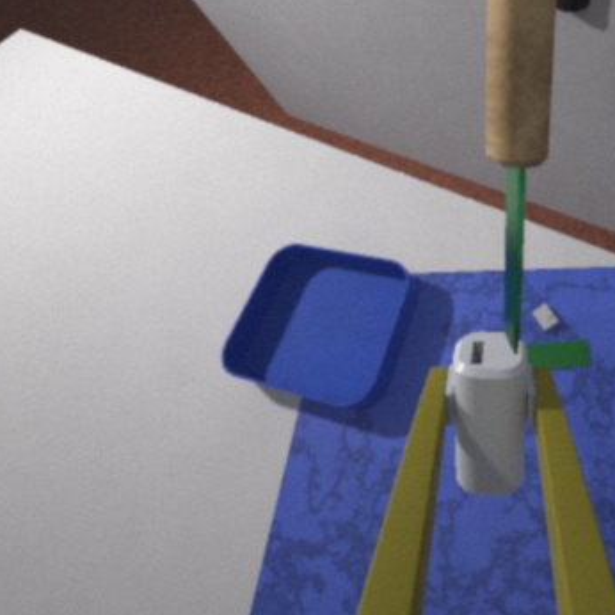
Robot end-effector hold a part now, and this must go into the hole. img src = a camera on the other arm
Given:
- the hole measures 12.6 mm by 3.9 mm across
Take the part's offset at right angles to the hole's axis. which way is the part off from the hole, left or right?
right

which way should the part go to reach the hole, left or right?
left

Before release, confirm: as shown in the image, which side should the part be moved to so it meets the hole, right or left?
Left

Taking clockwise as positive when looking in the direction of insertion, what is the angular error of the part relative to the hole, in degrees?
-16°

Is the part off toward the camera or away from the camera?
toward the camera
